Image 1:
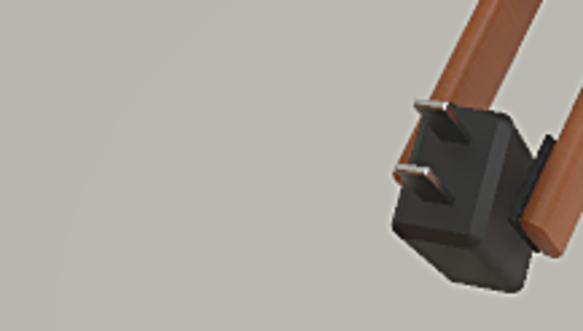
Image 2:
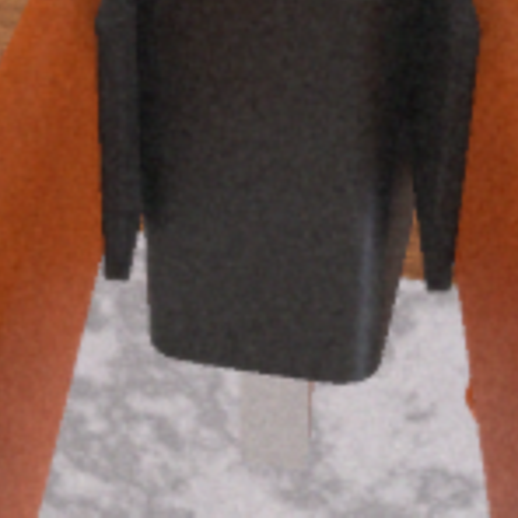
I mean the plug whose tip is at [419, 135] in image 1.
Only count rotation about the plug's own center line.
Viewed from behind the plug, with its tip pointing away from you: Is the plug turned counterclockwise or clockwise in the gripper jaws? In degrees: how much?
Clockwise, 10.8°
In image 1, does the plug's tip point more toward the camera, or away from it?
Toward
